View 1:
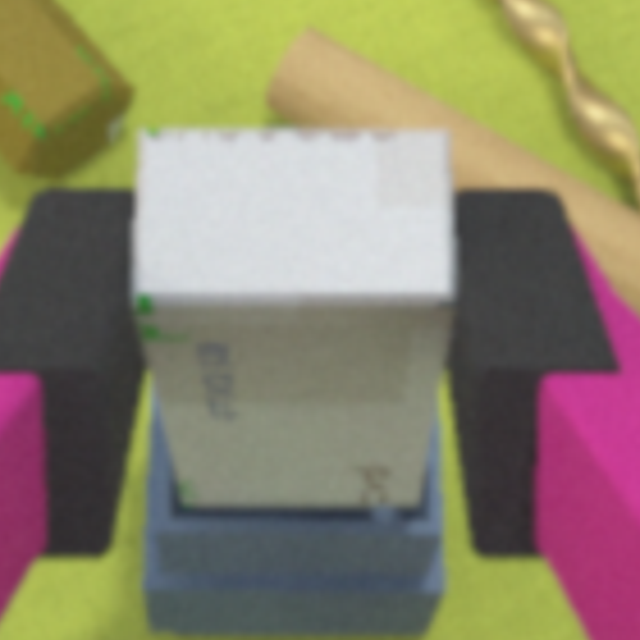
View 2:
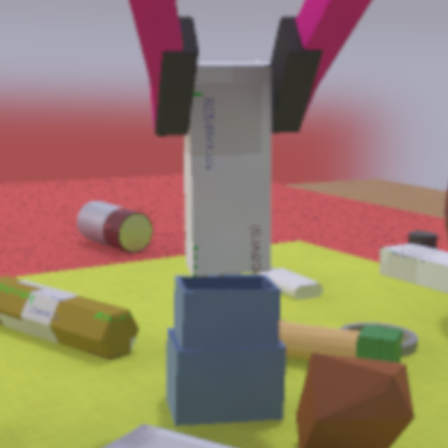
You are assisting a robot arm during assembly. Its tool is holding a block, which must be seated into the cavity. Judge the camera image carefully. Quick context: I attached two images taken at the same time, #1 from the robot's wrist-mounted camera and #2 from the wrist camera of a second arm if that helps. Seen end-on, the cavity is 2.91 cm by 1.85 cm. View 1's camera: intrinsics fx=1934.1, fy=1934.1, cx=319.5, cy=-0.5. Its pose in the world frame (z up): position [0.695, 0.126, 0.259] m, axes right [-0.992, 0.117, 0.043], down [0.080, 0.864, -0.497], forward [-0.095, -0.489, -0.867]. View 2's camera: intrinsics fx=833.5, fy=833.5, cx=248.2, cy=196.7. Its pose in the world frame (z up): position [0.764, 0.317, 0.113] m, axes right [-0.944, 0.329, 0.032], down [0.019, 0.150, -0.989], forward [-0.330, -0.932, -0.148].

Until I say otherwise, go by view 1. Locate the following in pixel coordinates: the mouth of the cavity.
[300, 438]
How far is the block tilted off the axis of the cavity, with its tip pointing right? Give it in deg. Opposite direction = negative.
+2
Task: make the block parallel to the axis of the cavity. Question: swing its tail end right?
yes
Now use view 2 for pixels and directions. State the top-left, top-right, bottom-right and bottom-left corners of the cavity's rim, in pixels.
[179, 276], [262, 274], [275, 288], [187, 290]
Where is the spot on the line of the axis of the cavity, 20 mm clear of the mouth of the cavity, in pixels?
[228, 223]
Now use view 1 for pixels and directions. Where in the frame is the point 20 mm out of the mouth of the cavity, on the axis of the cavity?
[306, 381]
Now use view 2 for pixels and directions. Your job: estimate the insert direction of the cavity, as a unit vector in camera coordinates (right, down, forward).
[-0.03, 0.99, 0.15]
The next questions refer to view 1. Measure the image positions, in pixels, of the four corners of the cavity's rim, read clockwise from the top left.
[174, 358], [425, 362], [430, 521], [168, 518]
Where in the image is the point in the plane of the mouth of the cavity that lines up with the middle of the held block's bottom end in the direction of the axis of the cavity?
[299, 451]
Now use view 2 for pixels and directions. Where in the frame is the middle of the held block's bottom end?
[227, 268]
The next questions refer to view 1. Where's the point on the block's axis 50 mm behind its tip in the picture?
[296, 284]
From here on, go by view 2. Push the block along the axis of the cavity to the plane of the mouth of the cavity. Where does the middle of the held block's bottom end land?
[227, 283]
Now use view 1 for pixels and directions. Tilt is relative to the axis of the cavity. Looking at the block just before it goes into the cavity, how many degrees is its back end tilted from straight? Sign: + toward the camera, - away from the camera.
+2°
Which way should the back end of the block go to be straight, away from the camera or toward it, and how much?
Away from the camera, 2 degrees.
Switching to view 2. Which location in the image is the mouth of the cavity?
[226, 282]
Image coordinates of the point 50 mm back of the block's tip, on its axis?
[226, 117]
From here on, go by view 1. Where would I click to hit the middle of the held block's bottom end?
[301, 437]
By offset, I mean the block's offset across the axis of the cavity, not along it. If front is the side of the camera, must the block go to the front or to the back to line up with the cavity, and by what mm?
To the back, 1 mm.
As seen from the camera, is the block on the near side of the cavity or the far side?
near
